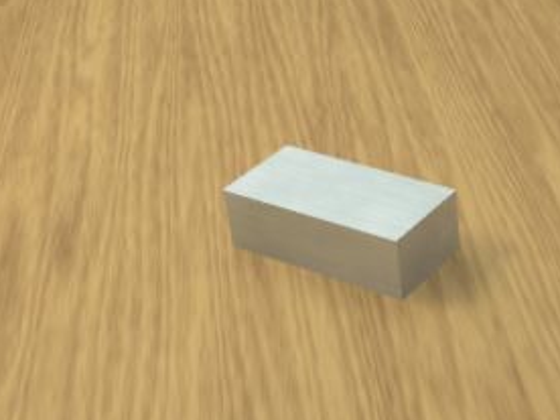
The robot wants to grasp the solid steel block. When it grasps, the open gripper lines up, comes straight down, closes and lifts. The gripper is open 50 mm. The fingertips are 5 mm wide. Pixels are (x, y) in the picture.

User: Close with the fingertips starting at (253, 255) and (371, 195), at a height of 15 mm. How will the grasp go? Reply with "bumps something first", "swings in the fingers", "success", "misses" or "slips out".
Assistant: bumps something first
